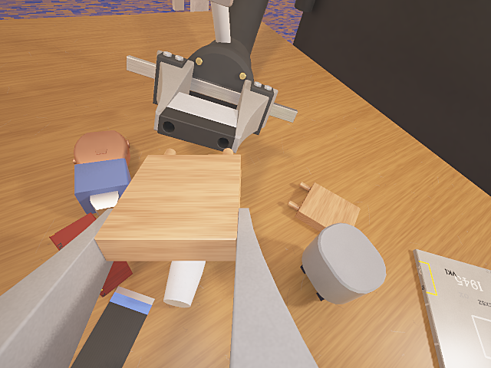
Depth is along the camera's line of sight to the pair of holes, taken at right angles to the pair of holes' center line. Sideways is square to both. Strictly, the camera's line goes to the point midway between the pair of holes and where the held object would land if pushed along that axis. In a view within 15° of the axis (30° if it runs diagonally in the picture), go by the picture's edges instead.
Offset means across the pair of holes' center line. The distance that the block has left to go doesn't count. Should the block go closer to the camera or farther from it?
Closer
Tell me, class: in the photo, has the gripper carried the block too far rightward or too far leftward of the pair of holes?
It has carried it too far rightward.
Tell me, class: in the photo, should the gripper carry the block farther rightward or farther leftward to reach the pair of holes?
It should carry it farther leftward.
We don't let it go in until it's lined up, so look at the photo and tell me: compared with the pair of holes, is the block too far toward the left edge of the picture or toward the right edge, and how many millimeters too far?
Toward the right edge, 4.5 mm
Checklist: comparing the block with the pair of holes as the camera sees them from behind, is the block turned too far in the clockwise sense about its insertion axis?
No
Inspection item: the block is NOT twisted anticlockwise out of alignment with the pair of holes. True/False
False
